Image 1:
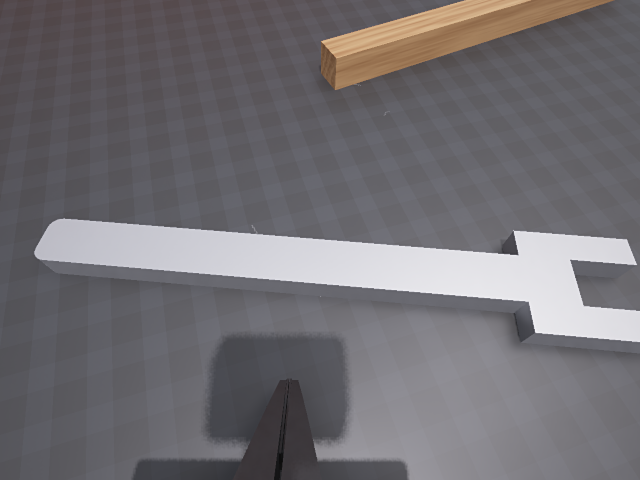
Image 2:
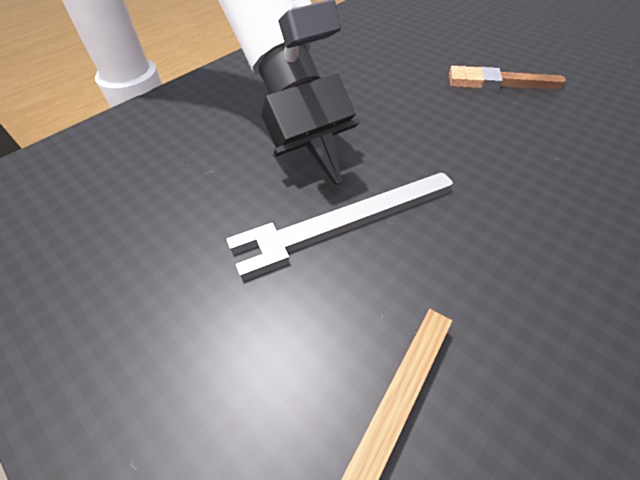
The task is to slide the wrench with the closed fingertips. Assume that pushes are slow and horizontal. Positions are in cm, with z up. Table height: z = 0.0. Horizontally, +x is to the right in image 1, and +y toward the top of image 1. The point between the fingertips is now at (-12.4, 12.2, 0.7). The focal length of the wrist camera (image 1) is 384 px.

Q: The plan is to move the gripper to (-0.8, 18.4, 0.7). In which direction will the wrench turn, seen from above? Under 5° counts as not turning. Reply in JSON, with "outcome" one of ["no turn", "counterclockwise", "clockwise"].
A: {"outcome": "counterclockwise"}

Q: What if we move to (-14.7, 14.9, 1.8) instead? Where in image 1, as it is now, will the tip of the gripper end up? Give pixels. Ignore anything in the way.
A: (230, 303)

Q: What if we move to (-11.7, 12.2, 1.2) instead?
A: (309, 382)
